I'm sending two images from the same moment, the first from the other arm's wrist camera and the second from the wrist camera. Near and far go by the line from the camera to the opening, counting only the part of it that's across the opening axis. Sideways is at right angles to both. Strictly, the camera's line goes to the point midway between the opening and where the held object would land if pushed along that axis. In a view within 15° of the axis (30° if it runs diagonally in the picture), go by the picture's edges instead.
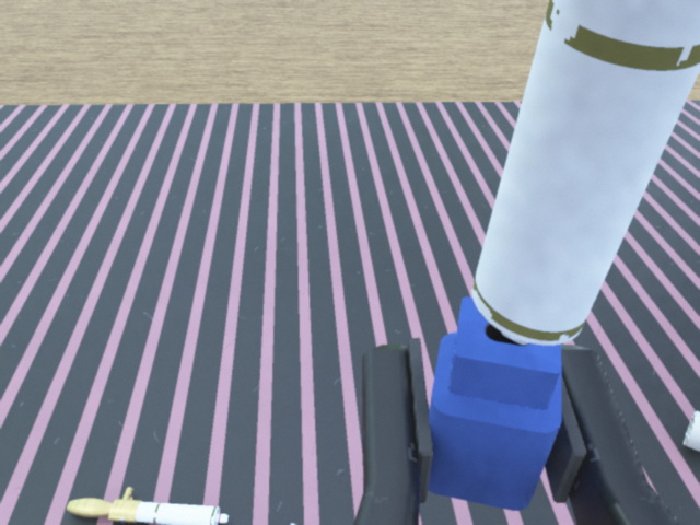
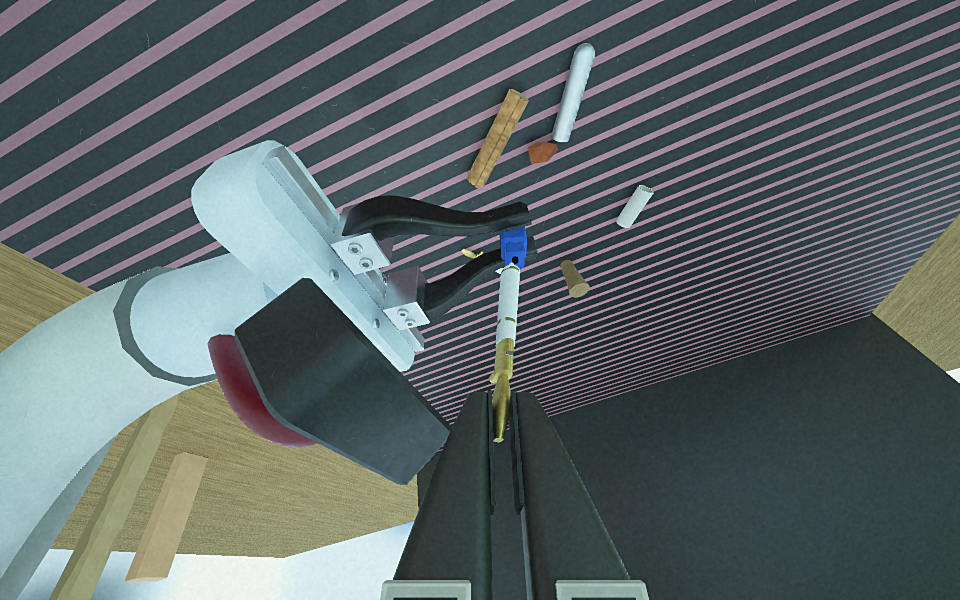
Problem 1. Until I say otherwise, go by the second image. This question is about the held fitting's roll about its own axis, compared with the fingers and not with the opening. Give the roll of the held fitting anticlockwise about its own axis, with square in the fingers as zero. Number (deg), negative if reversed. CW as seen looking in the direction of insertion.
-17

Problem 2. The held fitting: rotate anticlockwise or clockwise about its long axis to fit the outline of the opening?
anticlockwise

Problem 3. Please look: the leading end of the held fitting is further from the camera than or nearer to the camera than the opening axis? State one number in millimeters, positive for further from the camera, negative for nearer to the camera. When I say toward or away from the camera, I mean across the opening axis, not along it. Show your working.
The second image: leading end at [510, 264], opening at [515, 260]
The first image: leading end at [515, 334], opening at [508, 332]
Let g be the gap along the axis, d the offset away from the second image's camera, and s the offset to the right in the second image
s ≈ -1.9 mm
In the second image it looks 1.5 mm out along the axis: 0.68 g + 0.74 d + 0.01 s = 1.5
In the first image it looks 0.6 mm across the axis (right is positive): 0.98 d - 0.22 s = 0.6
Solving: g = 2.0 mm, d = 0.2 mm
=> 0.2

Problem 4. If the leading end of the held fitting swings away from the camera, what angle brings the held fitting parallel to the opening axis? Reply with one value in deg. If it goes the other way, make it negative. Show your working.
If it were straight, the held fitting would be seen about 43° from end-on
It's seen about 45° from end-on
Its back end leans 45 - 43 = 2° further from the camera, so its leading end points nearer to the camera
=> 2

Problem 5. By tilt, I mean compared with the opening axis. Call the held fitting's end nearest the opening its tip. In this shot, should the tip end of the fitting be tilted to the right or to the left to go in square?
It should be tilted to the left.
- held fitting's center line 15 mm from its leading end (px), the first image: [558, 215]
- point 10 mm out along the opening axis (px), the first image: [528, 252]
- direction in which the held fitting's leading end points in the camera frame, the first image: [0.01, 0.63, 0.77]
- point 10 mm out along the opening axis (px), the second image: [517, 278]
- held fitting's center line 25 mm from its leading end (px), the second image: [507, 315]
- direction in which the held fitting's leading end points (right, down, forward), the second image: [0.12, -0.77, 0.63]
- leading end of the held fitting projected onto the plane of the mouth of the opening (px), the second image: [510, 261]
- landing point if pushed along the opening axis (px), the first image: [512, 349]

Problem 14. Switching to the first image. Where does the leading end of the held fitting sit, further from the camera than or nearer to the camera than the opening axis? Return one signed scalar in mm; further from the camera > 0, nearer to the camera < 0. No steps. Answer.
-1.8

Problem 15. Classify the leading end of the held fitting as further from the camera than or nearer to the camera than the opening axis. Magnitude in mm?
nearer, 1.8 mm
